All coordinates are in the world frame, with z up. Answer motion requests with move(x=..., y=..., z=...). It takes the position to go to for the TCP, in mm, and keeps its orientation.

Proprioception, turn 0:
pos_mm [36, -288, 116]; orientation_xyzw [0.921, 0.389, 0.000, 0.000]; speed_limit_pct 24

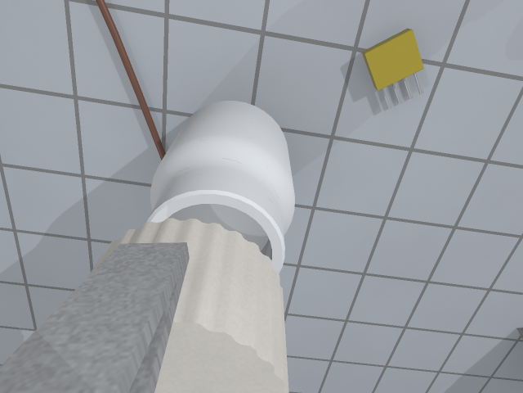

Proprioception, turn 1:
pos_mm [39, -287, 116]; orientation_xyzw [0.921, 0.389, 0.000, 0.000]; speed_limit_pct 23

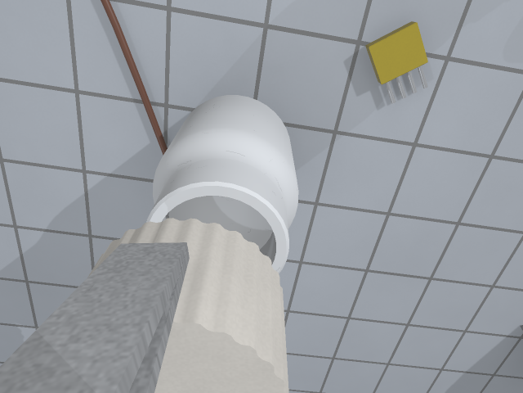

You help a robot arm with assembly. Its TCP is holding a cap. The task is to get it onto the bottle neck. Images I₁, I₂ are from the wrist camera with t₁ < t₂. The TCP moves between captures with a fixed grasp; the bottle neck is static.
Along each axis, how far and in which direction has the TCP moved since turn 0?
[3, 1, 0]
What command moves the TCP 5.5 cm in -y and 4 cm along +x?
move(x=79, y=-342, z=116)
